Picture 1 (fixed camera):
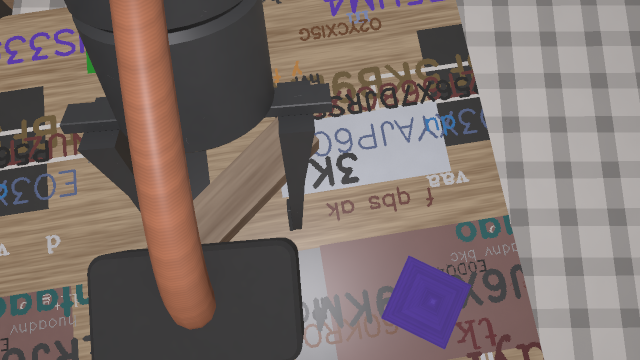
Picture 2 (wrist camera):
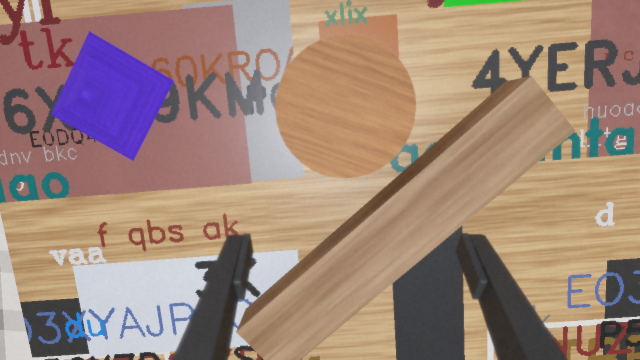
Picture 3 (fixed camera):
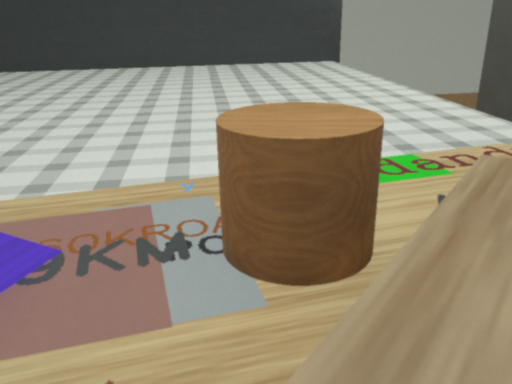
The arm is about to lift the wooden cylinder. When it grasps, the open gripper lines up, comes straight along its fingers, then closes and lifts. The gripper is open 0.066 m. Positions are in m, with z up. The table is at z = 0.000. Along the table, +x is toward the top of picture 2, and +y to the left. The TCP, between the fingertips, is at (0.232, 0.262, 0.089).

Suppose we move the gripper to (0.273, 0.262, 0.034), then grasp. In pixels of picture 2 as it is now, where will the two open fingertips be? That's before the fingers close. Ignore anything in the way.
(271, 114) and (418, 114)

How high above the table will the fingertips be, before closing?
0.034 m

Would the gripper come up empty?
No.

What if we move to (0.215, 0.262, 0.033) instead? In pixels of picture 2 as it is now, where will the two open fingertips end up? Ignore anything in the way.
(275, 238) and (413, 238)
